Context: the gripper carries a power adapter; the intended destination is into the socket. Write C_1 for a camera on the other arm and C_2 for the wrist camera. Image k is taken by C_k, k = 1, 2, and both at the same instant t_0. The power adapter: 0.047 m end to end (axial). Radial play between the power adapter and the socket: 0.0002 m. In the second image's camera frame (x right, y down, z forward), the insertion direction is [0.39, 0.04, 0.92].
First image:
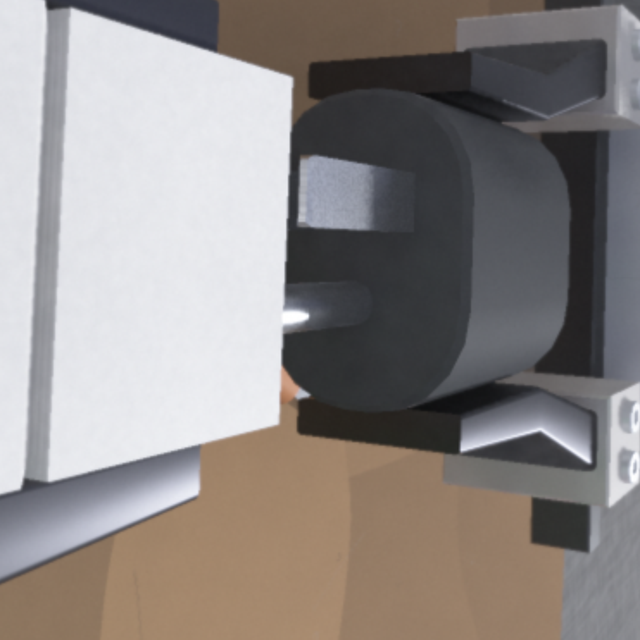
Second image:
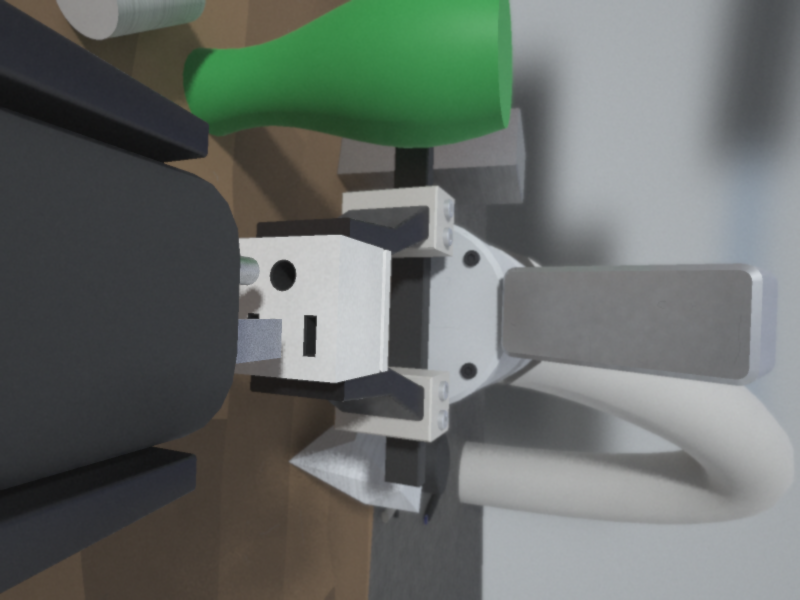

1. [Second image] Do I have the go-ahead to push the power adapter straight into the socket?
Yes. It's lined up and straight, so slide it straight in.
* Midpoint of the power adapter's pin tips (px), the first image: [243, 247]
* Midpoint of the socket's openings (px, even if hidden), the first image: [165, 246]
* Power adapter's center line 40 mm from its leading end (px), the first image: [456, 250]
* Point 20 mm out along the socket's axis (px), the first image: [321, 250]
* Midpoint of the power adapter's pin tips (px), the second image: [248, 305]
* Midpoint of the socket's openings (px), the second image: [281, 306]
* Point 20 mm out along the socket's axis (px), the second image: [201, 303]
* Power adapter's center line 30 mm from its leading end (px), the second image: [75, 301]
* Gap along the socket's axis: 9.1 mm
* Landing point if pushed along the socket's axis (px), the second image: [280, 307]
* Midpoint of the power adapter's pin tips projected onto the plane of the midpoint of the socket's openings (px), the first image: [164, 244]
